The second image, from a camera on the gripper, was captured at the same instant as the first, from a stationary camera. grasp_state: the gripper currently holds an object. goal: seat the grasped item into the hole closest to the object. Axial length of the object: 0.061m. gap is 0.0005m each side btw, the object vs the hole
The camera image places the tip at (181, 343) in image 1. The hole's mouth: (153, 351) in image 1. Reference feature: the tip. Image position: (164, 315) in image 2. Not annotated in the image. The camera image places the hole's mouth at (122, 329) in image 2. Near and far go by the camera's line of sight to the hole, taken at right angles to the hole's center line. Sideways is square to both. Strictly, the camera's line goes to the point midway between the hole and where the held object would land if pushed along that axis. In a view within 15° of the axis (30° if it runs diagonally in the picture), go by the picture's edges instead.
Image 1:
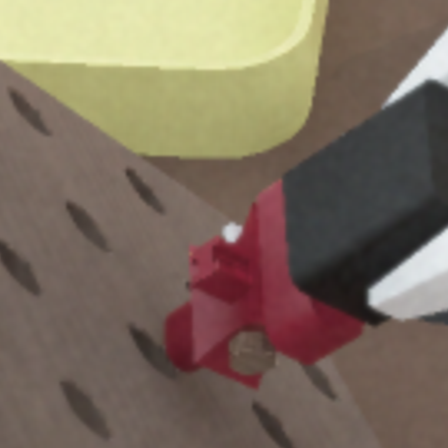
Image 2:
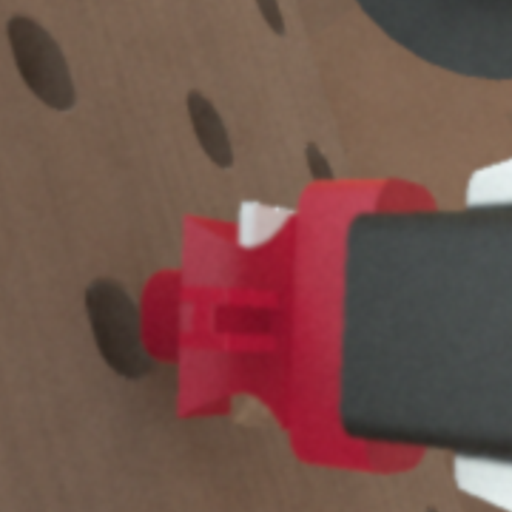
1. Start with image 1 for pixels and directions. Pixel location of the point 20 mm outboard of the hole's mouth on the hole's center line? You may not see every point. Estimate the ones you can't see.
(243, 262)
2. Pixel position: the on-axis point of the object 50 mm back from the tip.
(416, 196)
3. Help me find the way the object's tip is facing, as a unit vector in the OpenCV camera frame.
[-0.64, 0.34, 0.69]
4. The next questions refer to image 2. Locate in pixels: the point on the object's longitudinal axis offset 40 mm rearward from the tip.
(462, 331)
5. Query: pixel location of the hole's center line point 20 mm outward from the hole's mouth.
(264, 261)
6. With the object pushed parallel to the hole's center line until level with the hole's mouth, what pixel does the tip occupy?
(142, 326)
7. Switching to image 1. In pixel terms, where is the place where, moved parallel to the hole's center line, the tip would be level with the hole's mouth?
(166, 358)
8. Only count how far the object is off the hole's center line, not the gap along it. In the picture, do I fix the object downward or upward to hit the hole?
Fix it upward in the picture.
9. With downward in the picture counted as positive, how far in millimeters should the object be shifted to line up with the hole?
-2 mm
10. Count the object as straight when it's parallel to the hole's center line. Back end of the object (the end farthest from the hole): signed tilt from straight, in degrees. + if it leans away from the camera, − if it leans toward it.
-23°
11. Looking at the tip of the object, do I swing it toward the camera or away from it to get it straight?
Toward
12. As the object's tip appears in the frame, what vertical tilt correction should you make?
Tip tilted down
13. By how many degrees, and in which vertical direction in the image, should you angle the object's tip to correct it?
10° down
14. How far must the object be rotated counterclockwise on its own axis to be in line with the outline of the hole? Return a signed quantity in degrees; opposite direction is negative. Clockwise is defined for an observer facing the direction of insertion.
-1
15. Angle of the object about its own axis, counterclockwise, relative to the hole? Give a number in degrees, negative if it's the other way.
1
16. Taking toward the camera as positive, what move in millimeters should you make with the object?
3 mm
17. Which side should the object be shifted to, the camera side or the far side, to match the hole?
The camera side, 3 mm.
